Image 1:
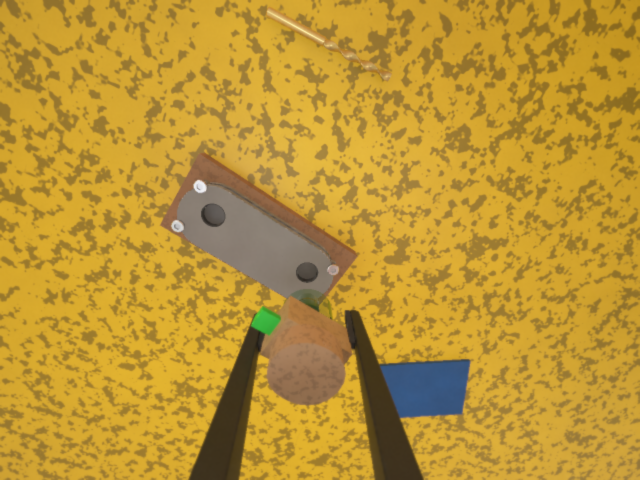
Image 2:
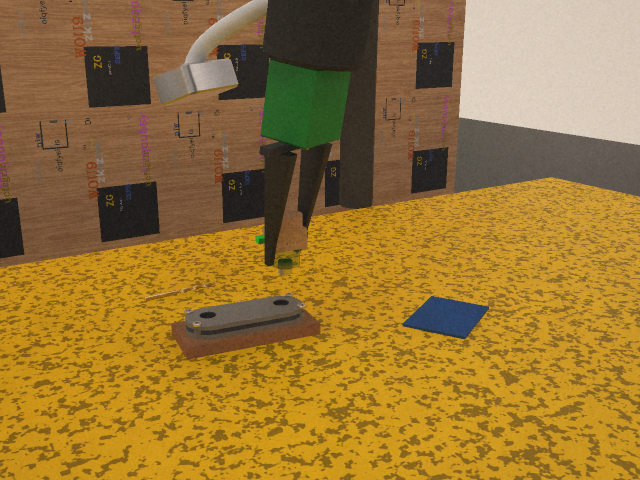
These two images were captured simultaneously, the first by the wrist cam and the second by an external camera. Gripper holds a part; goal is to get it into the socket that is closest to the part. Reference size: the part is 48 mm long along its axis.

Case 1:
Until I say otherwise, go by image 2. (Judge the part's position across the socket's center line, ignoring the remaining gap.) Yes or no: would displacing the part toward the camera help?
No

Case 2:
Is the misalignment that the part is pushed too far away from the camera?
No

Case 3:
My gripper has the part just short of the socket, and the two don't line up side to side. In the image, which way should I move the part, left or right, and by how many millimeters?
Left, 3.8 mm

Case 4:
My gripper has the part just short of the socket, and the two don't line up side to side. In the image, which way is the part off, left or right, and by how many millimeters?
Right, 3.8 mm
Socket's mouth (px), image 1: (307, 272)
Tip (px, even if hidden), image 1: (307, 302)
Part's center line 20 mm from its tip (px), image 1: (306, 326)
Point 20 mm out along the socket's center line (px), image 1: (306, 289)
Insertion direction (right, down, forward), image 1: [-0.04, -0.32, 0.95]
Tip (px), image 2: (285, 273)
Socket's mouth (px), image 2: (281, 302)
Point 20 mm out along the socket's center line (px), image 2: (280, 279)
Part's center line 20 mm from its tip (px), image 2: (285, 249)
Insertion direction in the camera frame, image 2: [0.00, 0.96, 0.29]
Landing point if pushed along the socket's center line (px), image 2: (285, 303)
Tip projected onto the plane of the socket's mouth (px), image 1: (307, 279)
